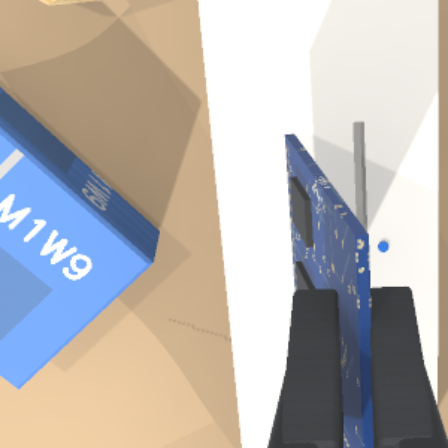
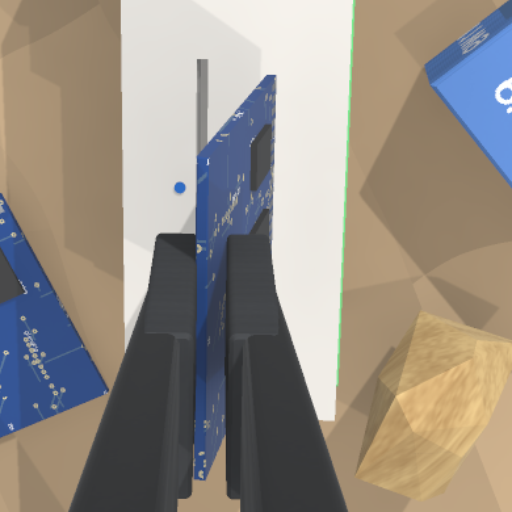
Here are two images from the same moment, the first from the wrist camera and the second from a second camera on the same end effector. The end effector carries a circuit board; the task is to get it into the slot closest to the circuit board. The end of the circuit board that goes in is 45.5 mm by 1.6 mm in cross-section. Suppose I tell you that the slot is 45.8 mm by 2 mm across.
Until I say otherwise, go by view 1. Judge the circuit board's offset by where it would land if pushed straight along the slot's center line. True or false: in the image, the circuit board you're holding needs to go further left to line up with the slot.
False
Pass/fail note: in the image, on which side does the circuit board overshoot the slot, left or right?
Left
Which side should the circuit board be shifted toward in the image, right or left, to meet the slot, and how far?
Right, 12 mm
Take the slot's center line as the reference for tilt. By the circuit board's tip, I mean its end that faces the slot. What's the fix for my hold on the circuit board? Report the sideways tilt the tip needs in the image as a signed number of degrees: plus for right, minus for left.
6°
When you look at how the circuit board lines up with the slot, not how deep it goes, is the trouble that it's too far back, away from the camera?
No
